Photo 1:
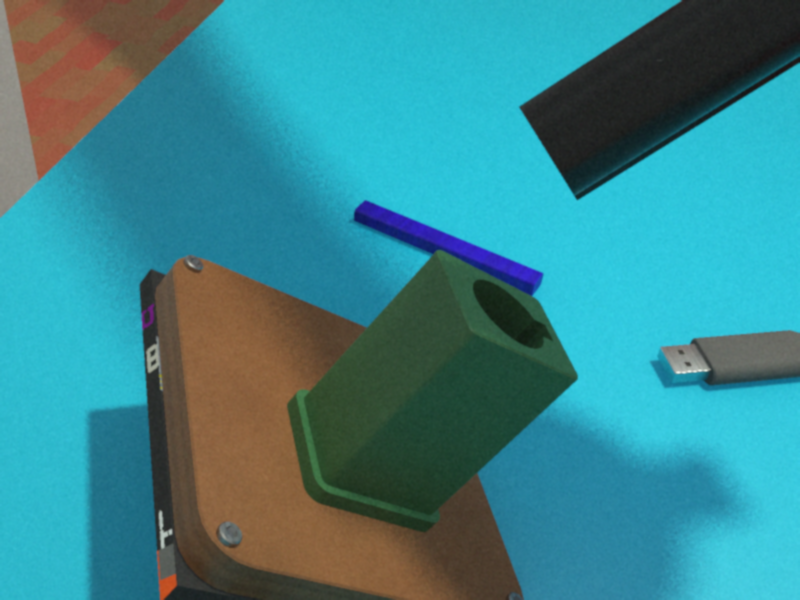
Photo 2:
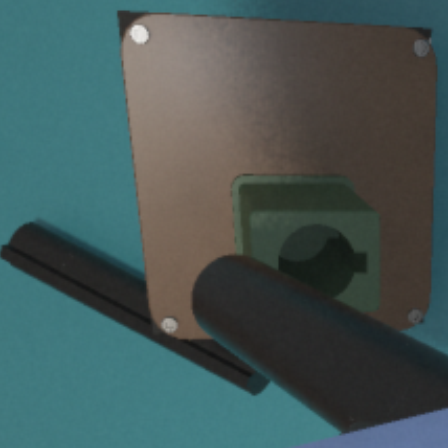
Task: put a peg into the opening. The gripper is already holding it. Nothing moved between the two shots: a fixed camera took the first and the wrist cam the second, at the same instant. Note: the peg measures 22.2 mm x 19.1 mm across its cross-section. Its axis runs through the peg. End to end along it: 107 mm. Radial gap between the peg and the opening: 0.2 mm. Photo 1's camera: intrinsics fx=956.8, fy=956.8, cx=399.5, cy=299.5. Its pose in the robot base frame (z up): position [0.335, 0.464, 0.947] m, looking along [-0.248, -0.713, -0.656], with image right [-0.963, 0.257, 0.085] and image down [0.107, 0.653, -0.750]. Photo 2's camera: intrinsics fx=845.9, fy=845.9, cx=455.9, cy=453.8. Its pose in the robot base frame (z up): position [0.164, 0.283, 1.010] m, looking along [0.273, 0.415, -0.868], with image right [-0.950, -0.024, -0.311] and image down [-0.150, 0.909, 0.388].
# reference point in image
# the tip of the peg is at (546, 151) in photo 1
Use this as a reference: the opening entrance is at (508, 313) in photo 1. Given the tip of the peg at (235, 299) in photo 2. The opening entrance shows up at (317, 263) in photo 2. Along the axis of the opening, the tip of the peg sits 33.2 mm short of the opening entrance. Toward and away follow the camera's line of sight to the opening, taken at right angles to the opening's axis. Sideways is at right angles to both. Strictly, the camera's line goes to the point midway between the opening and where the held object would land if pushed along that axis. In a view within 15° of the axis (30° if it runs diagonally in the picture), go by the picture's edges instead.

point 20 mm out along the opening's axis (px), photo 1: (574, 246)
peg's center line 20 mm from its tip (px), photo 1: (643, 89)
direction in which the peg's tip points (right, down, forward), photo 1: [-0.83, 0.52, 0.21]
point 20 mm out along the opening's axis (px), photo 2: (328, 282)
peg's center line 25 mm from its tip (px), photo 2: (286, 330)
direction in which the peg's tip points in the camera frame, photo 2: [-0.58, -0.37, 0.73]
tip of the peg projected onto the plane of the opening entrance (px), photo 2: (228, 264)
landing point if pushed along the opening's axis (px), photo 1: (432, 276)
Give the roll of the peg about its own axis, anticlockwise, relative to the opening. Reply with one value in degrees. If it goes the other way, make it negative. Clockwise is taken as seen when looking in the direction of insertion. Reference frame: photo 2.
2
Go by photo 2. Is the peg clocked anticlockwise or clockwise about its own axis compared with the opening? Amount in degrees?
2° anticlockwise
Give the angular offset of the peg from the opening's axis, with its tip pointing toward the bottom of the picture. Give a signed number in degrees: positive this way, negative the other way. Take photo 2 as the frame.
-1
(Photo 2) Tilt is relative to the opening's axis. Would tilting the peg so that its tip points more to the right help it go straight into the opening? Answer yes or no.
yes
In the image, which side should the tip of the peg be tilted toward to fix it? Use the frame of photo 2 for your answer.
Right
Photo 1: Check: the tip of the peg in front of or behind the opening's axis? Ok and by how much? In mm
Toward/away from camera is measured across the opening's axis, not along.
14.2 mm in front
